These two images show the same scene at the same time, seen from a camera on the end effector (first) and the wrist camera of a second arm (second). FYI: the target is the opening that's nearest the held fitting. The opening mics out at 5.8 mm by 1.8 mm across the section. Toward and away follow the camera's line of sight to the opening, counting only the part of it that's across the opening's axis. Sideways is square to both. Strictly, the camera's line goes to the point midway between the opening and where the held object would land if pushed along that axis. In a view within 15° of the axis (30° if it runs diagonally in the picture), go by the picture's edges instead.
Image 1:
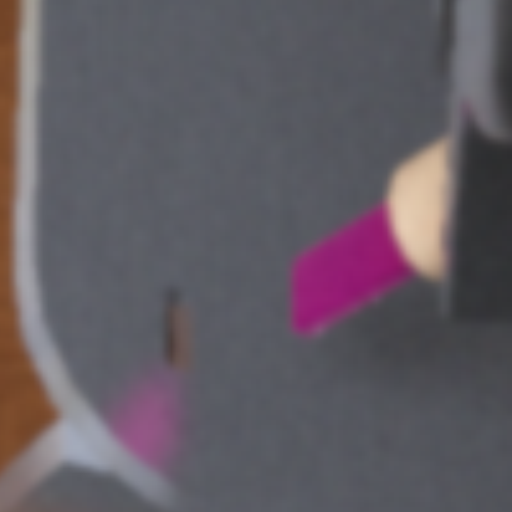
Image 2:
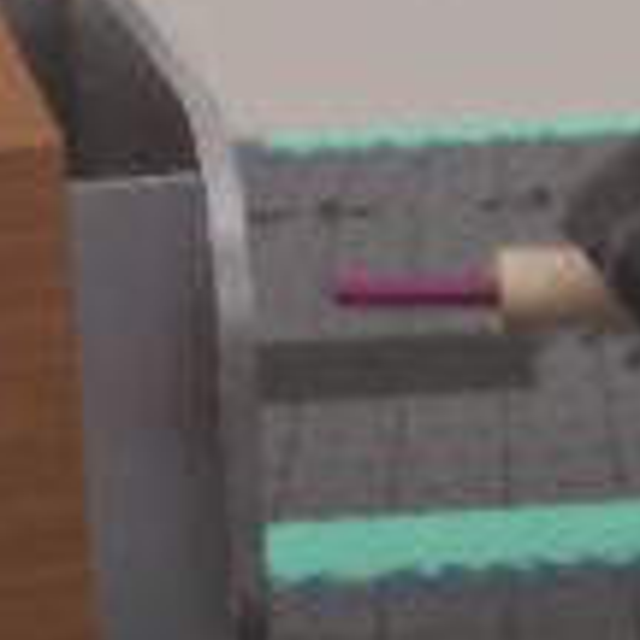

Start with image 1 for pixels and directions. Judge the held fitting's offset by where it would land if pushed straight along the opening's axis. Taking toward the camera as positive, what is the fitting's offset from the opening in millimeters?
-2.4 mm
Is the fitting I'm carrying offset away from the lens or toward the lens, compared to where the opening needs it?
It's offset away from the lens.
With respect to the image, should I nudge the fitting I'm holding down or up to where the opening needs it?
up
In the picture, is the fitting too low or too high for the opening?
It's too low in the picture.
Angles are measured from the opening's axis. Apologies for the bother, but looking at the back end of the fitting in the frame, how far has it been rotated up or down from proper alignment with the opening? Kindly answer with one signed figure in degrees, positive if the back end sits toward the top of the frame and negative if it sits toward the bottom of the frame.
-6°
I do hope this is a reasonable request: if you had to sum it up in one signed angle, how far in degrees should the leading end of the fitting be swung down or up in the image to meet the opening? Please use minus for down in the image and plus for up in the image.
-6°
